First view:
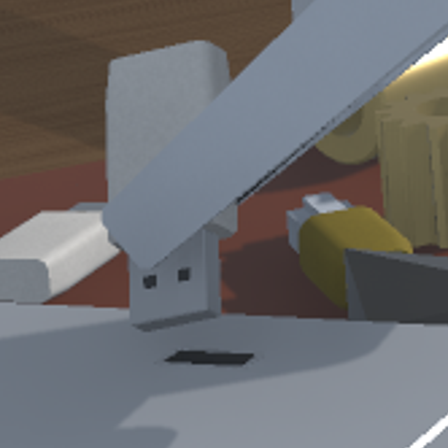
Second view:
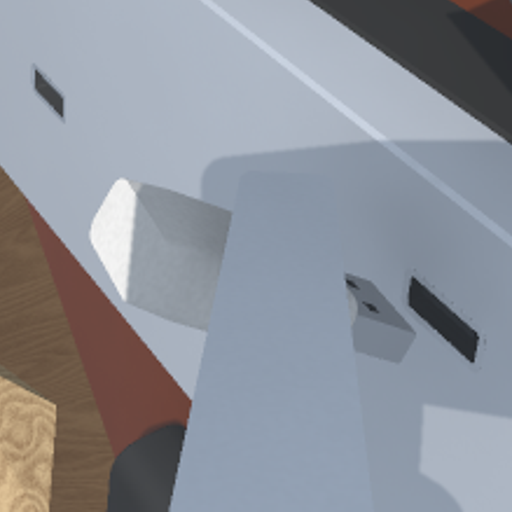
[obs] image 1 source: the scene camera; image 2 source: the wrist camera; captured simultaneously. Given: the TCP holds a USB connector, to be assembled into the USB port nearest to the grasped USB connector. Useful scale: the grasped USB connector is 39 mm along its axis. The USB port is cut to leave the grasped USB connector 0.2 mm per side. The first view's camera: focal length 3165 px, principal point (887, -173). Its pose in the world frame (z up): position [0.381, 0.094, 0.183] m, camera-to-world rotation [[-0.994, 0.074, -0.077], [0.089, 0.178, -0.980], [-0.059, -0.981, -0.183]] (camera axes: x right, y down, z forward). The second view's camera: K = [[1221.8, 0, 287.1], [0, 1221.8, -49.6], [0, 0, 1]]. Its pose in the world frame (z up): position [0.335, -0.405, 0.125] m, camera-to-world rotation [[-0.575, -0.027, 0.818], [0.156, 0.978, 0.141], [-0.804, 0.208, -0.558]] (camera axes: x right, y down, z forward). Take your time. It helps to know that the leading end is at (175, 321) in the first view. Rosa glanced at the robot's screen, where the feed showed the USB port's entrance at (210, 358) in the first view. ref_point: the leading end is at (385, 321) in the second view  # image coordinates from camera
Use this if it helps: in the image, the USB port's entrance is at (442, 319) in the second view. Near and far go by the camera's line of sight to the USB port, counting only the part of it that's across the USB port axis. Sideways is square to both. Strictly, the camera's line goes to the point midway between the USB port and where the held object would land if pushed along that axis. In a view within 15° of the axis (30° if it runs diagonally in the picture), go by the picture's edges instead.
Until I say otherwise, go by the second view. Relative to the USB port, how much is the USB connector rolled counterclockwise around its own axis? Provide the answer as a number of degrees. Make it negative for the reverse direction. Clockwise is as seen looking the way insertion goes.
4
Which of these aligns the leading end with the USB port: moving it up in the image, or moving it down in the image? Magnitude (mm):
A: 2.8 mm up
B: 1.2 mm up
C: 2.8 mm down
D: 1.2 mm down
C
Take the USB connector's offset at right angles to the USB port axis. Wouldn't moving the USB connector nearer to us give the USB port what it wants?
Yes
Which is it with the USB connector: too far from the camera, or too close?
Too far from the camera, 3.4 mm.
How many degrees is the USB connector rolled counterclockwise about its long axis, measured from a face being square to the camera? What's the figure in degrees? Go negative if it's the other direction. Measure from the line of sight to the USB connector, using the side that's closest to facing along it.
-22
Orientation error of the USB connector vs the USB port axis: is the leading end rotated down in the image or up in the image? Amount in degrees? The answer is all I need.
30 deg down
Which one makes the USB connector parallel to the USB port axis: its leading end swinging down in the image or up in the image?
up
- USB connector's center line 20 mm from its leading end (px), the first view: (171, 185)
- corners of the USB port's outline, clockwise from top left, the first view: (161, 362), (179, 349), (258, 354), (241, 366)
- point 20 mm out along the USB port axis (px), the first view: (196, 221)
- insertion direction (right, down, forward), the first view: [0.06, 0.98, 0.18]
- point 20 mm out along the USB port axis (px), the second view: (315, 383)
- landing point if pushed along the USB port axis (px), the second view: (418, 305)
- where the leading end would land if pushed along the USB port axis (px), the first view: (179, 359)
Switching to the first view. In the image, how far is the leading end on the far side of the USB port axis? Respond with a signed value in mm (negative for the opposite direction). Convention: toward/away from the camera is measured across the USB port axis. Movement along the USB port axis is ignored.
1.3
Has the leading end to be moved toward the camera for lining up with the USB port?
yes
